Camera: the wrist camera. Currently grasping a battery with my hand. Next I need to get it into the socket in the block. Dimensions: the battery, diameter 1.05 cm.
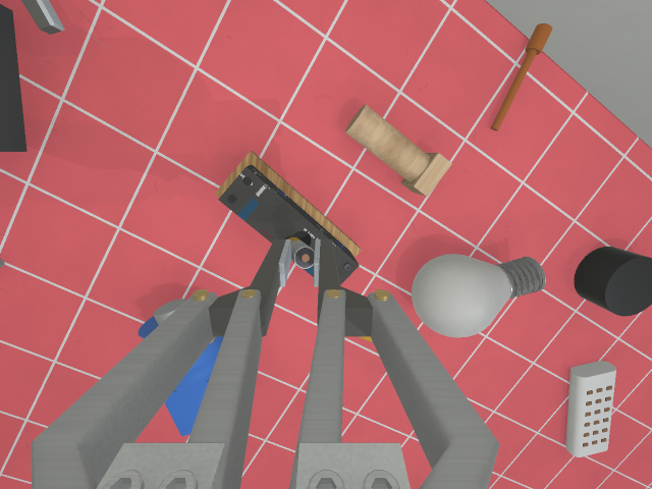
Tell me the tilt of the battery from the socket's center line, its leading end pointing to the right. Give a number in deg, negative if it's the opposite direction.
-8
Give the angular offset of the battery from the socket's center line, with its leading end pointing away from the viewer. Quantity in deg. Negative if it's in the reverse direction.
7
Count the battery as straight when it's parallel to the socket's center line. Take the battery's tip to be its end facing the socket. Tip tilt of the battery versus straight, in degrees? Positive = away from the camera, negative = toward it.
+7°
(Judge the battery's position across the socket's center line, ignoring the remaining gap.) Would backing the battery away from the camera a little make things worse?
Yes
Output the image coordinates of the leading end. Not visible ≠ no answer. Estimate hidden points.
(291, 244)
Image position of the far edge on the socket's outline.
(302, 249)
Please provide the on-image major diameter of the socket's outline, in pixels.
19 px
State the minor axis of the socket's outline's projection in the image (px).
18 px
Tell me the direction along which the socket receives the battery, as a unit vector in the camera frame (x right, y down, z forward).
[-0.12, -0.27, 0.96]
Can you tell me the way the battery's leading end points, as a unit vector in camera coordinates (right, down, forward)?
[-0.25, -0.14, 0.96]
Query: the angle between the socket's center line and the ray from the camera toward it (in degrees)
15 deg
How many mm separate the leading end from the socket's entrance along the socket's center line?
2.4 mm
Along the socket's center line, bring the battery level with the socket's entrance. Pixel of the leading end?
(291, 243)
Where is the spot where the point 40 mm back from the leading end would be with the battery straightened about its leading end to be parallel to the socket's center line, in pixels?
(292, 267)
